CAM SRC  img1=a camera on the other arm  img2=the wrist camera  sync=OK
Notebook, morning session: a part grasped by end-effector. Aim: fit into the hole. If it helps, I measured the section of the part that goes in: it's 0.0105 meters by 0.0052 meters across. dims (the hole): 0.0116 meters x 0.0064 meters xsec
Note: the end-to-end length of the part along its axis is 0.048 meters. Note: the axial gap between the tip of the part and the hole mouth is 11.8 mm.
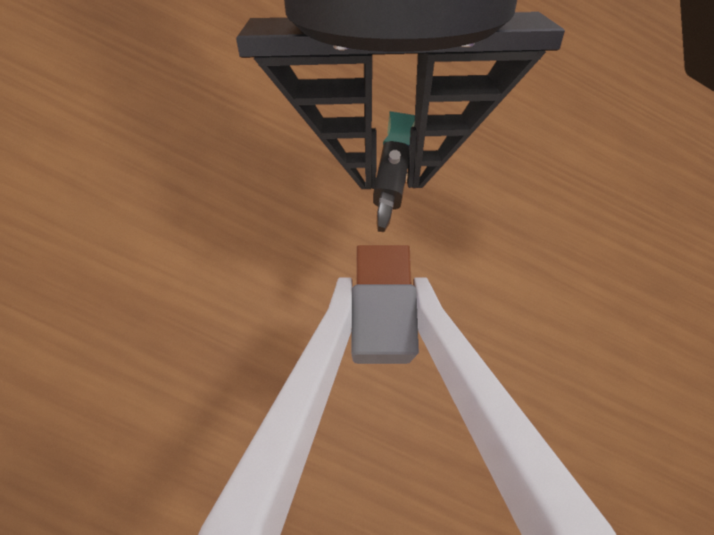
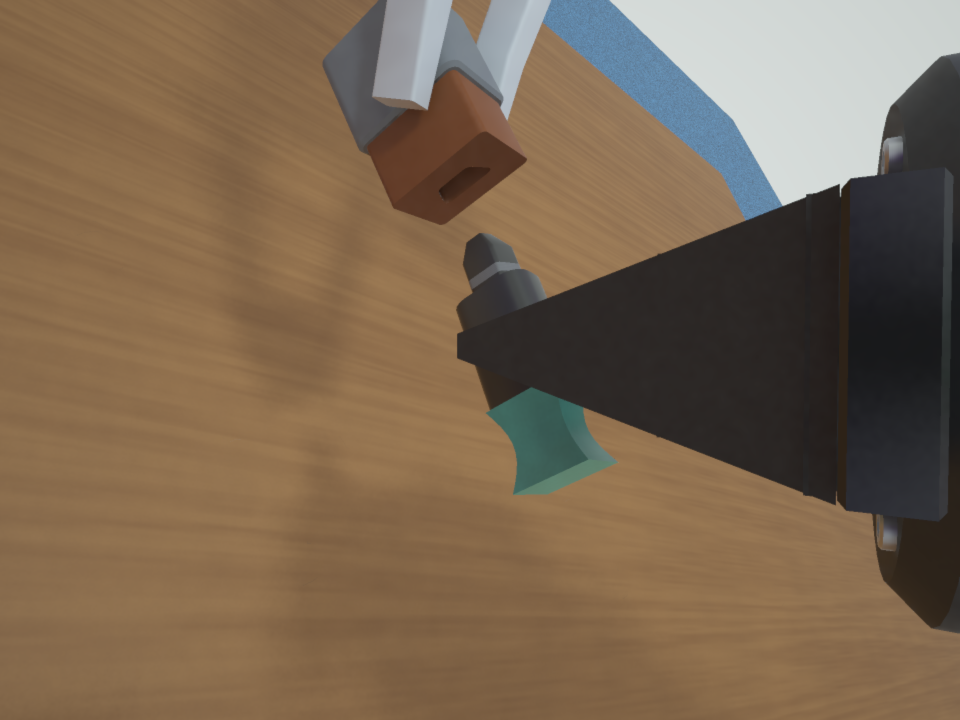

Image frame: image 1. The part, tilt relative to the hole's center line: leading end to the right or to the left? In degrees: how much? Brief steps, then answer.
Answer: Leading end at (381, 229)
30 mm back along its center line: (394, 161)
If it were straight, that would be at (380, 160)
The difference has a component of 14.3 px to the right
At about 2.53 px/mm, that's 14.3 / 2.53 = 5.7 mm
Its back end leans asin(5.7 / 30) = 11° that way, so its leading end points to the left
Final answer: left, 11°
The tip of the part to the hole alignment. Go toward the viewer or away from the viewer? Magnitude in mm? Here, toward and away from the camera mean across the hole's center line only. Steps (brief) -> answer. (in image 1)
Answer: Image 1: leading end at (381, 229), hole at (381, 257)
Image 2: leading end at (476, 240), hole at (461, 183)
Let g be the gap along the axis, d the offset away from image 1's camera, and s the offset to the right in image 1
s ≈ 0.0 mm
In image 1 it looks 10.3 mm out along the axis: 0.94 g - 0.35 d = 10.3
In image 2 it looks -2.0 mm across the axis (right is positive): -0.95 d - 0.32 s = -2.0
Solving: g = 11.7 mm, d = 2.1 mm
Final answer: toward, 2.1 mm
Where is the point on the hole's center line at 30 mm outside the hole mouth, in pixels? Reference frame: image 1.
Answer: (380, 183)
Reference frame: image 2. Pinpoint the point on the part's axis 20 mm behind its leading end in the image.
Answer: (510, 329)
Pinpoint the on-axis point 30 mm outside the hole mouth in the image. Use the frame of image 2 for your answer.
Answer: (525, 317)
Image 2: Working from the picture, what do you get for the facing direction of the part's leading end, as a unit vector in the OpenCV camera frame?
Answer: [-0.30, -0.87, 0.40]
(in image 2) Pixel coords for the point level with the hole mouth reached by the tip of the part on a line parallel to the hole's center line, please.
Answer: (452, 189)
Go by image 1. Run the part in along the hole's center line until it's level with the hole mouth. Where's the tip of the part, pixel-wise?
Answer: (381, 259)
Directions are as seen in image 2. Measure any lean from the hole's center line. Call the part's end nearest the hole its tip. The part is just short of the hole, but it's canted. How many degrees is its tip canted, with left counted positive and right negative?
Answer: -4°
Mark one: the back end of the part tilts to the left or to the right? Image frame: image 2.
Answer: left
